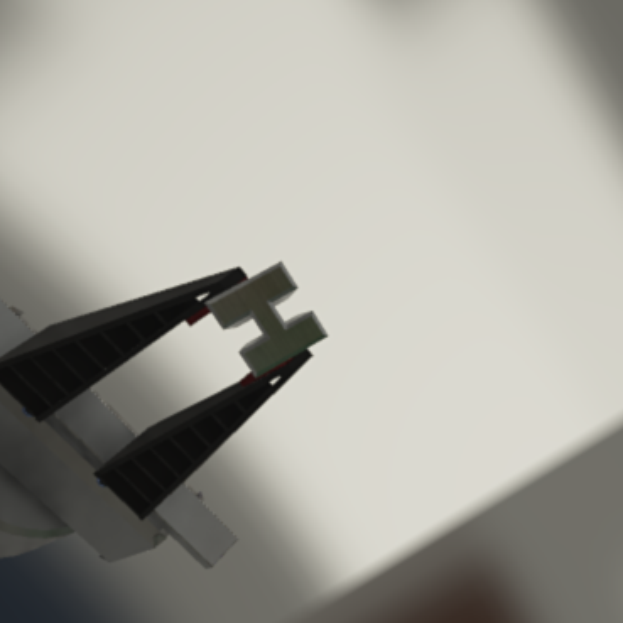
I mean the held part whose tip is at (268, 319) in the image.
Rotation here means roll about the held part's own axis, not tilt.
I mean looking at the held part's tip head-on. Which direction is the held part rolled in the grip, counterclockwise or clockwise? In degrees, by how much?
7° clockwise
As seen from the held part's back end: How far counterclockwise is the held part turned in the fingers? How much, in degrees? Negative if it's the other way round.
7
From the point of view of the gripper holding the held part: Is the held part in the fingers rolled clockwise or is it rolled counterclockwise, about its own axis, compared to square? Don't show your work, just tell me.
counterclockwise
